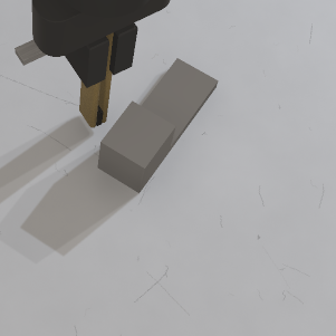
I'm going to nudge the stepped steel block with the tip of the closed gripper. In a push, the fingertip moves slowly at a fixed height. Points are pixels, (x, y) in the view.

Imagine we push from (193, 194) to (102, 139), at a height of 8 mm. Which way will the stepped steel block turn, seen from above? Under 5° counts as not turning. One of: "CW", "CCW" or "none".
CW
